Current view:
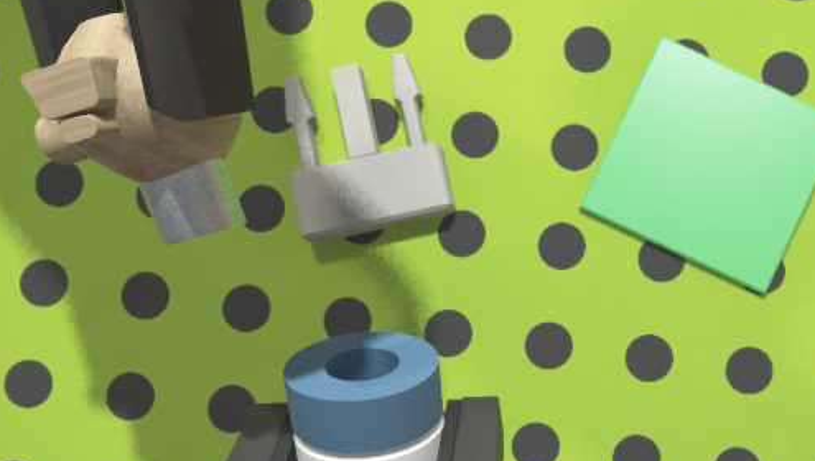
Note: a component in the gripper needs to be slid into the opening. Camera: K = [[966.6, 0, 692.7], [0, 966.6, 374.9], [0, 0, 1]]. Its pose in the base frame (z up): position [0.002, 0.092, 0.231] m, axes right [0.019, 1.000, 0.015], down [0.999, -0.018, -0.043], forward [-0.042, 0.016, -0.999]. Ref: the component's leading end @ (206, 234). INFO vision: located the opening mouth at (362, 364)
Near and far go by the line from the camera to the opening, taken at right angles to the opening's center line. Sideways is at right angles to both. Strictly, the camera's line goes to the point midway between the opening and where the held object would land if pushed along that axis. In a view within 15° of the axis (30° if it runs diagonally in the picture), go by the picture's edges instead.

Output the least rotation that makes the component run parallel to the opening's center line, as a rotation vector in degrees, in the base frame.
[-8, 13, -15]
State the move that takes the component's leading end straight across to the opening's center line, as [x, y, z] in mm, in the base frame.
[-3.9, 16.8, -8.4]
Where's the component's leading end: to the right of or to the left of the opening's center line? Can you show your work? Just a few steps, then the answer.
Leading end at (206, 234), opening at (362, 364)
Gap along the axis ≈ 25.4 mm
Pushed straight in, it lands at (237, 387)
Its miss has a component of 127.2 px left
Scale that way ≈ 6.67 px/mm
Offset = 127.2 / 6.67 = 19.1 mm
So: left
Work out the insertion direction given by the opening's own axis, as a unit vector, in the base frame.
[0.86, -0.06, -0.51]
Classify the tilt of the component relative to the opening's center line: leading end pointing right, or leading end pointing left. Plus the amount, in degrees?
11° right
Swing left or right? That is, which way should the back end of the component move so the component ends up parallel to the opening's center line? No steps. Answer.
right
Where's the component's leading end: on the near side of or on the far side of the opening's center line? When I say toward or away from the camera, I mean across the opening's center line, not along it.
near side
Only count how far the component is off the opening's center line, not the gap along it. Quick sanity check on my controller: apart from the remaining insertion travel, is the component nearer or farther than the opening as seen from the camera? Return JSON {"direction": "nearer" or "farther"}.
{"direction": "nearer"}
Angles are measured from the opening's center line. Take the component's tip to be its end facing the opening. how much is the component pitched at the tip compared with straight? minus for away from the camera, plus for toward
+18°
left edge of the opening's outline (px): (324, 369)
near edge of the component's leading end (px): (201, 236)
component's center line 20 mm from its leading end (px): (150, 95)
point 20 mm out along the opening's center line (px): (347, 250)
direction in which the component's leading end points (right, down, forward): [0.26, 0.93, 0.27]
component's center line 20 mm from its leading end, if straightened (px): (177, 94)
